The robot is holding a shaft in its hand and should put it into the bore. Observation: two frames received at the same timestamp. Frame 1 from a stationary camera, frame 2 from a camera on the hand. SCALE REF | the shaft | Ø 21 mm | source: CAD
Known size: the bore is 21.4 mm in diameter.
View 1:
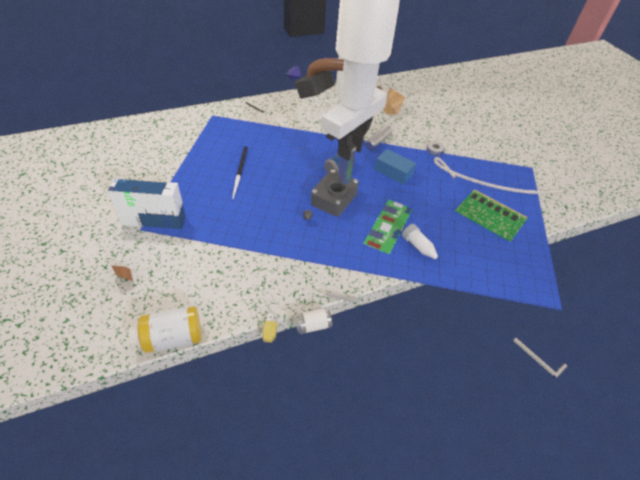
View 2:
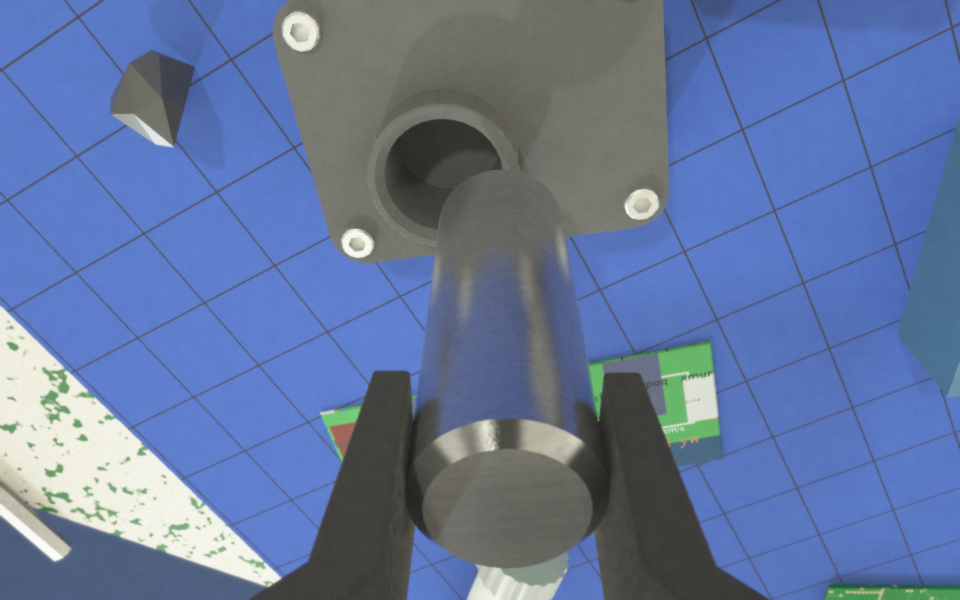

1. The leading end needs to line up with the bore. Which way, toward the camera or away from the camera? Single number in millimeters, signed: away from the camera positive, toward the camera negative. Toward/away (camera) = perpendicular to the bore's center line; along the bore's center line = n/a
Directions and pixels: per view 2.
-3.4
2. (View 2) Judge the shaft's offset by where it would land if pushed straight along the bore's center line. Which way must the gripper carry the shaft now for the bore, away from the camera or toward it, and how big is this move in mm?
Toward the camera, 3.4 mm.
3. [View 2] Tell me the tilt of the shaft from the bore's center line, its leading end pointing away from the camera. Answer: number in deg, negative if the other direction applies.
-0.7
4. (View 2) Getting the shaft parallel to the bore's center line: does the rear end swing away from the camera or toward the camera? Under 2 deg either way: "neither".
neither
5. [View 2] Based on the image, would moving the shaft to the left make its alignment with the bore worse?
No
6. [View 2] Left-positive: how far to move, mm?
10.5 mm
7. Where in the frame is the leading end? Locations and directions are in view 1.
(344, 180)
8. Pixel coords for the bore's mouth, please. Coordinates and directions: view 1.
(337, 186)
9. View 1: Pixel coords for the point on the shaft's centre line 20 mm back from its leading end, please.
(345, 170)
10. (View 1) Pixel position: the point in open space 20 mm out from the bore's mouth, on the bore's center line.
(338, 176)
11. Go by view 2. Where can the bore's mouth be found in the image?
(443, 180)
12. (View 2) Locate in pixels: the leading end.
(500, 222)
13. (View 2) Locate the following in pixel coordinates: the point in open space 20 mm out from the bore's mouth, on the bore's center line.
(436, 229)
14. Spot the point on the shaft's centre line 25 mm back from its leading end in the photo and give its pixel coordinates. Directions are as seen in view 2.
(502, 300)
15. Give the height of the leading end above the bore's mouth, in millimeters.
8.8 mm
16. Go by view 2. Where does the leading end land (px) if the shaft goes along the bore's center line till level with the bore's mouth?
(500, 201)
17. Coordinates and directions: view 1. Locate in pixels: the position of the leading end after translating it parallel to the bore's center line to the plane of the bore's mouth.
(343, 184)
